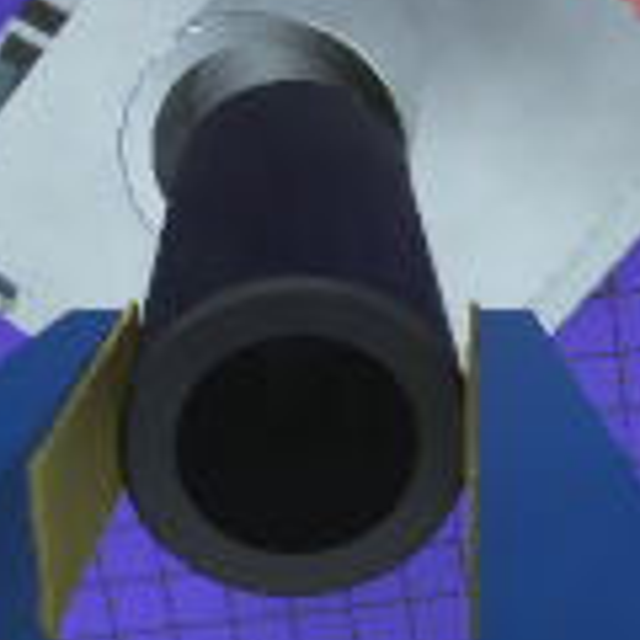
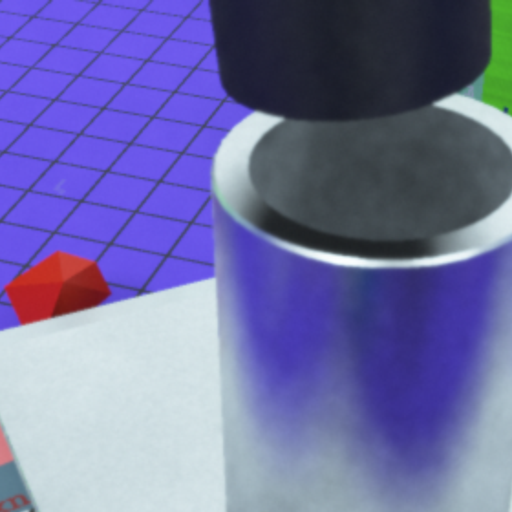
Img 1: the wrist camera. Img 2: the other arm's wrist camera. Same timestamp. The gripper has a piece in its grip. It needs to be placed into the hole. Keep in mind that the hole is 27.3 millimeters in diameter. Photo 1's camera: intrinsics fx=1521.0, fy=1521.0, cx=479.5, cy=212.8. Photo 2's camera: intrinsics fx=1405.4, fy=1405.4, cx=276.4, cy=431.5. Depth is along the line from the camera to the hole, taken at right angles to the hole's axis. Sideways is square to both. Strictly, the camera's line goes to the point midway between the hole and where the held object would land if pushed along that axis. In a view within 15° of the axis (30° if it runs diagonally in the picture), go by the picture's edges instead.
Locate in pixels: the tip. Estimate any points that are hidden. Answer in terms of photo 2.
(354,60)

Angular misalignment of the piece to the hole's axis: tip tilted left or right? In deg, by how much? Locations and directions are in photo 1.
7° left

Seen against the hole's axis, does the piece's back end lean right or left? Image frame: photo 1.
Right

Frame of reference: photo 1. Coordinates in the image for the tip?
(292,194)

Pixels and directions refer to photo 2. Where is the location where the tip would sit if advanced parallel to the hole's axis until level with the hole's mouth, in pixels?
(351,145)

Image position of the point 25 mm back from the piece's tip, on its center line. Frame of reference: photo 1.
(294,270)

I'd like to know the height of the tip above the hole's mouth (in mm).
9.5

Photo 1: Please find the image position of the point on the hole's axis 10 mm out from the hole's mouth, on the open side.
(253,179)

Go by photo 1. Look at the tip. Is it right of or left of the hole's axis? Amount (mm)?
4.7 mm right

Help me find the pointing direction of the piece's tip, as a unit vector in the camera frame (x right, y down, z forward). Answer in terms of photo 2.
[0.11, 0.79, 0.61]

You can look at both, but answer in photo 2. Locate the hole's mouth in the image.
(382,164)

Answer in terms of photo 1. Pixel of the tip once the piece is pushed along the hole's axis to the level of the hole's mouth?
(302,171)

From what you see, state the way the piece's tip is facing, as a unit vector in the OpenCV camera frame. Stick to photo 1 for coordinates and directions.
[-0.12, -0.31, 0.94]

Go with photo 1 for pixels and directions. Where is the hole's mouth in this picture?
(265,156)

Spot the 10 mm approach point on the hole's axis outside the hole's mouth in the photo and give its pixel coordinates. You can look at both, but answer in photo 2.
(387,73)

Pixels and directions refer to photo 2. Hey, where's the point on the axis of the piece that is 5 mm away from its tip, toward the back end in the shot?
(350,11)
